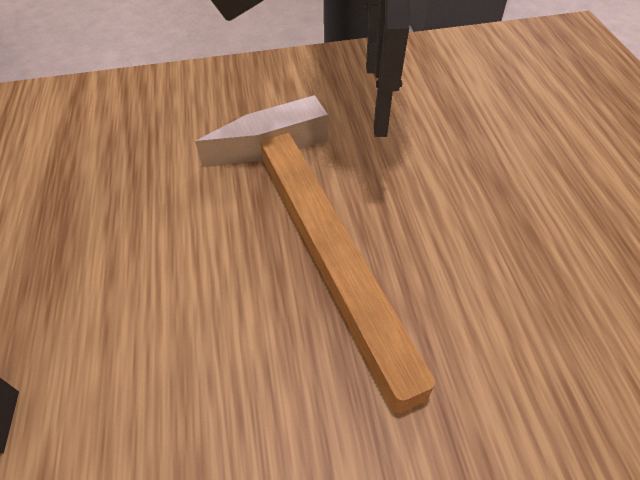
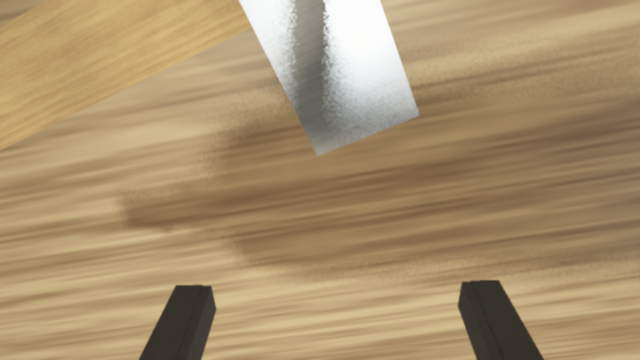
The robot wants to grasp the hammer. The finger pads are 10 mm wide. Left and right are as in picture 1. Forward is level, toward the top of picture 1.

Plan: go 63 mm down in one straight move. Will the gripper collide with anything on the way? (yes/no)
yes
